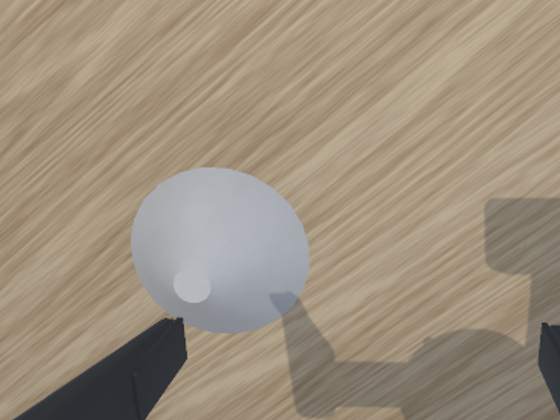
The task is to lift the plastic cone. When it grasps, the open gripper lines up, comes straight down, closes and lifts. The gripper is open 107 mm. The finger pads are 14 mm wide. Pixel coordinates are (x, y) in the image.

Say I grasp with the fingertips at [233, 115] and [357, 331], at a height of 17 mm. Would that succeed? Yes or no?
No
